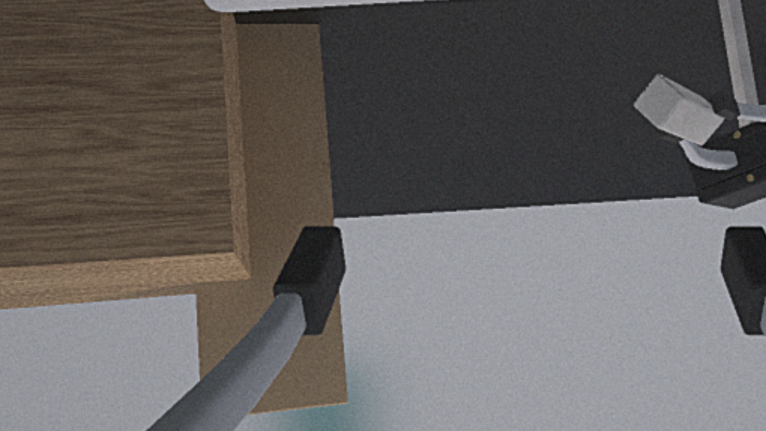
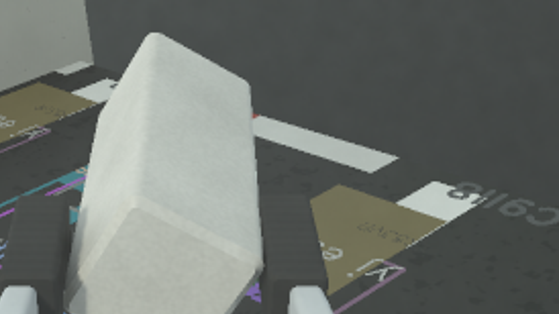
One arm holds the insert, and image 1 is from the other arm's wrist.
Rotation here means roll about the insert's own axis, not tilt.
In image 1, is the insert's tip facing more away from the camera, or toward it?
toward
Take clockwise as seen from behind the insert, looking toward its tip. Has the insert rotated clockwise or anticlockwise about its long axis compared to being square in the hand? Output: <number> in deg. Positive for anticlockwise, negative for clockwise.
-30
